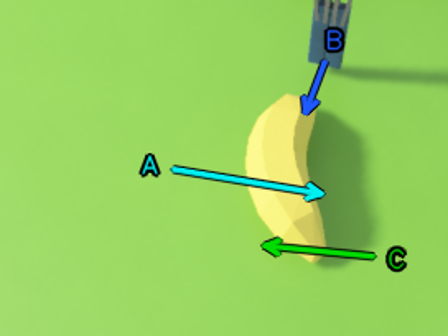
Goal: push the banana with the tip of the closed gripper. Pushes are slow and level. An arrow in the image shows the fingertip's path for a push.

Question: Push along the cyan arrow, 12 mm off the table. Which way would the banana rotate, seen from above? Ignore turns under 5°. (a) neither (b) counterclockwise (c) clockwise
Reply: b
